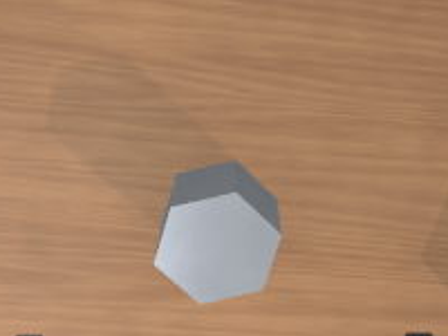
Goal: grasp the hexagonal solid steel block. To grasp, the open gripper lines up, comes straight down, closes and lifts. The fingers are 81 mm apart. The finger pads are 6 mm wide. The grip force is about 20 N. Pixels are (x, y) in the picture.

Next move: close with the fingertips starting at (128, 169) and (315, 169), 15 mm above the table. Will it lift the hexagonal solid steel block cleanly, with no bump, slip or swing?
No.
